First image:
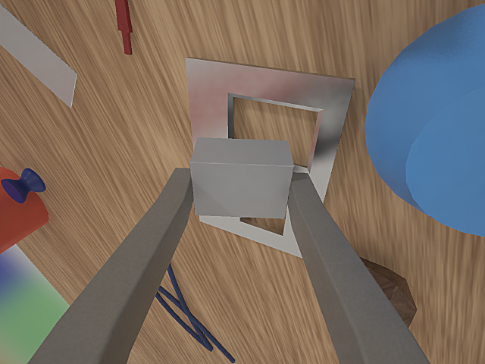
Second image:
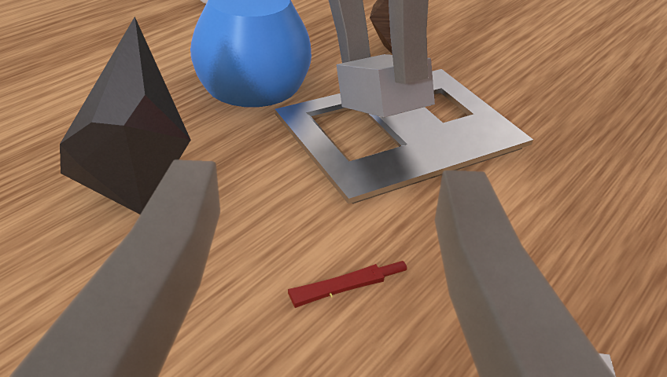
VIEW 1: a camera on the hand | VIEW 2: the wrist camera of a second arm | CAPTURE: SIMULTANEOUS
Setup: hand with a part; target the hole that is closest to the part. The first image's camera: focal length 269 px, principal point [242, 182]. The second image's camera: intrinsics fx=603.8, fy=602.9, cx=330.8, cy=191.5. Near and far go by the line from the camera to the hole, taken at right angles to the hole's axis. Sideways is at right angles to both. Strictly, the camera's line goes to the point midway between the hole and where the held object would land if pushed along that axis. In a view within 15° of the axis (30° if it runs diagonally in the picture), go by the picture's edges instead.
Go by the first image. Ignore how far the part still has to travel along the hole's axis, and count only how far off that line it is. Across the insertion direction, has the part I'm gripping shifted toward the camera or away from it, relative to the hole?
It has shifted away from the camera.
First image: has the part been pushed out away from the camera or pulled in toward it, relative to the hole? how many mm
pushed out away from the camera, 13.5 mm
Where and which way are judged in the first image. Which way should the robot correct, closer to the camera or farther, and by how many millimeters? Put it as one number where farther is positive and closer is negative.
-13.5 mm
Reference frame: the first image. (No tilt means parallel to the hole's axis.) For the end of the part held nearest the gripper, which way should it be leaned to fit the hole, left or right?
left
